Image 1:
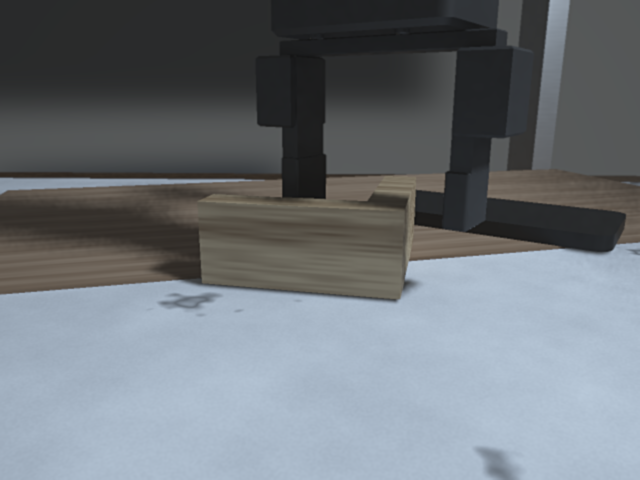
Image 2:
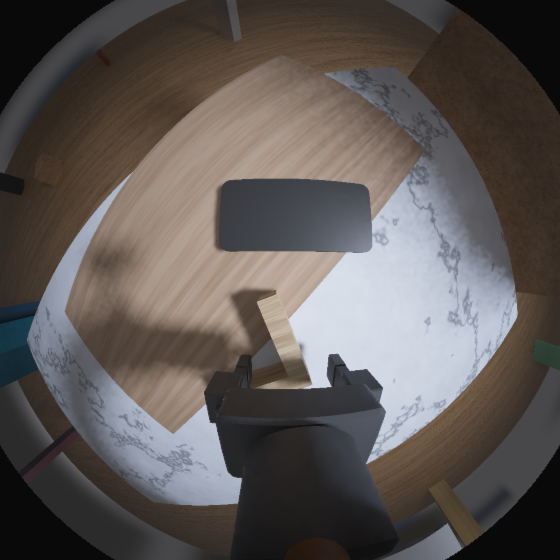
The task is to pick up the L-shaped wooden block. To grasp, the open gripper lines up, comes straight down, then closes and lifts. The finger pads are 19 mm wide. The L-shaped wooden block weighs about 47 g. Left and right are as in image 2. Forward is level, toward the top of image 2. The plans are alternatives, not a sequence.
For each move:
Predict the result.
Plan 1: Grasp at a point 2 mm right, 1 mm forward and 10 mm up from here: The fingers miss it, and close on air.
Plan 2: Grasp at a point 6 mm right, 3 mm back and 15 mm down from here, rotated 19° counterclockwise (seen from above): A finger hits the L-shaped wooden block on the way in.
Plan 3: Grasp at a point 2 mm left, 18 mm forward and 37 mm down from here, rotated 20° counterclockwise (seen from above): A finger hits the table on the way in.
